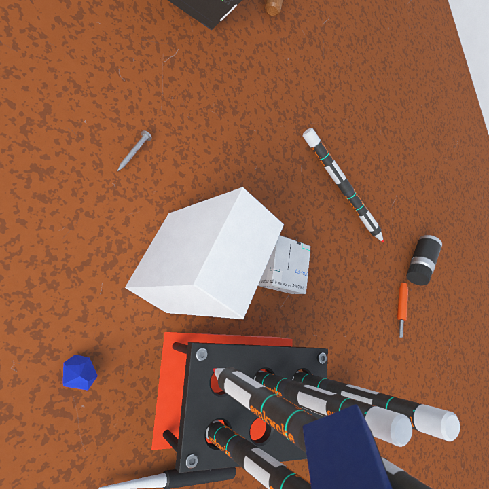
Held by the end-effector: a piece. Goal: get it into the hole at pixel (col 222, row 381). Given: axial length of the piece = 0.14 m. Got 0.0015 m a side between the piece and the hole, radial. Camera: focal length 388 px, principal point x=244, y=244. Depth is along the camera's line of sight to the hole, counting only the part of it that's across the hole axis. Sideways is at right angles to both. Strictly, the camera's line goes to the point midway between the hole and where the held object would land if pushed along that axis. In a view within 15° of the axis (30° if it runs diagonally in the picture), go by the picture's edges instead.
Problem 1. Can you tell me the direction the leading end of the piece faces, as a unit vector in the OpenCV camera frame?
[-0.49, -0.01, 0.87]
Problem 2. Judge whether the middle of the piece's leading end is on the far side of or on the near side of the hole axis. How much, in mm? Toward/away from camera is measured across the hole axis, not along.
Near side, 17.0 mm
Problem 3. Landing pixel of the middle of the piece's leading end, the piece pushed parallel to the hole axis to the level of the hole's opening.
x=198, y=363
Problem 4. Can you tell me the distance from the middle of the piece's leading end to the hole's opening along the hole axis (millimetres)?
21.2 mm
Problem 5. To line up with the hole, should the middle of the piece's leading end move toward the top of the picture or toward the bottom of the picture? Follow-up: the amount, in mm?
Down, 3.8 mm
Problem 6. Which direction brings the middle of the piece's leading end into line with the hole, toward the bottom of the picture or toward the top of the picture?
Down
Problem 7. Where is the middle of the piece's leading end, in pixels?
x=214, y=369
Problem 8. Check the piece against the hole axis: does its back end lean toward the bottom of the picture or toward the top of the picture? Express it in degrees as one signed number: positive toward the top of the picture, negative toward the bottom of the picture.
-6
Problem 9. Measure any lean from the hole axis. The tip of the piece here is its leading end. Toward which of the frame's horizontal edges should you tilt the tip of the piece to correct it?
Toward the bottom edge
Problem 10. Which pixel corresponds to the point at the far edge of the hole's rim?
x=233, y=386
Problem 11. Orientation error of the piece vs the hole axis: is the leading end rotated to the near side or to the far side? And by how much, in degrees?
Near side, 6°
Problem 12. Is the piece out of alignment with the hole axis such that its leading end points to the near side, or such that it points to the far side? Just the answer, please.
Near side
